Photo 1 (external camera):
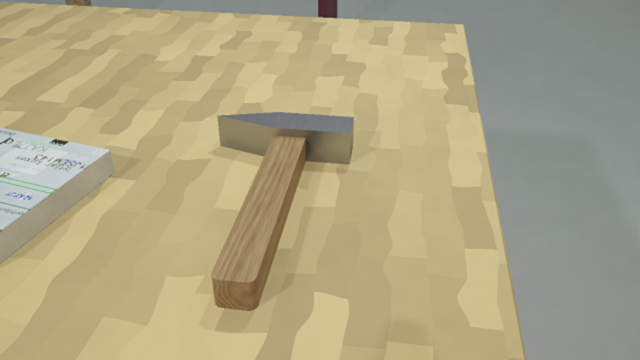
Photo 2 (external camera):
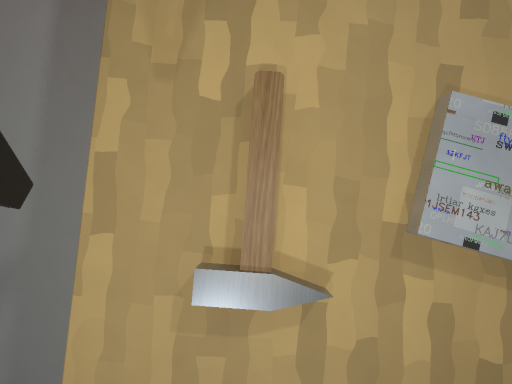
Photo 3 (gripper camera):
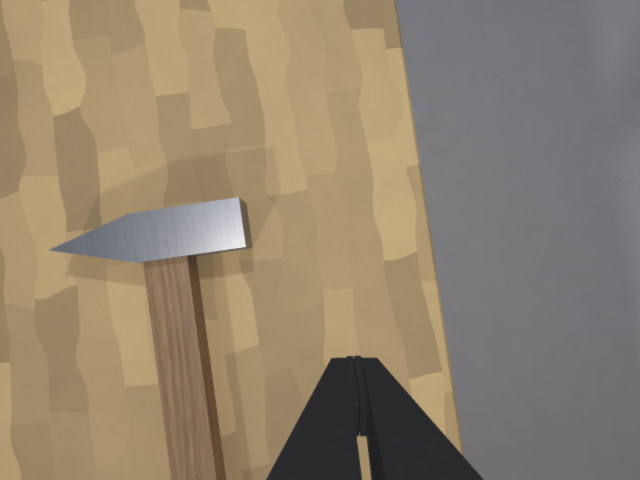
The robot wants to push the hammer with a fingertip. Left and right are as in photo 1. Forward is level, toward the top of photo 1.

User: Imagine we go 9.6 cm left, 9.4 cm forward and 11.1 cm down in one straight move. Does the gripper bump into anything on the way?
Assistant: No.
